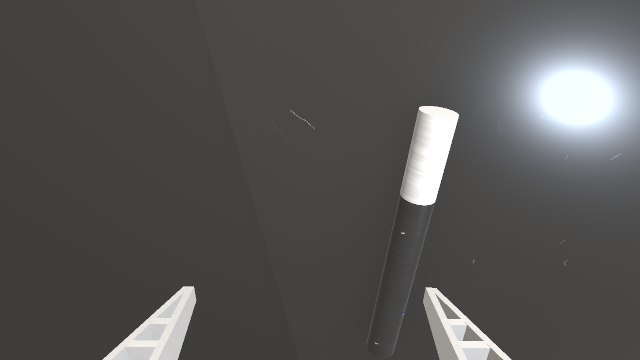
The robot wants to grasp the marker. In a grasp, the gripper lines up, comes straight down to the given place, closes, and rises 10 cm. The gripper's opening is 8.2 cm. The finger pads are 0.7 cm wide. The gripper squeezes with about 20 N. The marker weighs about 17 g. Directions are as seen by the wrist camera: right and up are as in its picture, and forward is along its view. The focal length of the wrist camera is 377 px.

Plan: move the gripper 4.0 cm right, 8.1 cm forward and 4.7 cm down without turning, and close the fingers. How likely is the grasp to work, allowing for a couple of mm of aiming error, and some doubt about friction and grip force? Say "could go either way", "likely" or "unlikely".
likely

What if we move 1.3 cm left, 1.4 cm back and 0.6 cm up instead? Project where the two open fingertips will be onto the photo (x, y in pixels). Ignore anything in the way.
(139, 287) and (395, 289)

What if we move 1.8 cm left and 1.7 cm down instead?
(144, 340) and (374, 341)
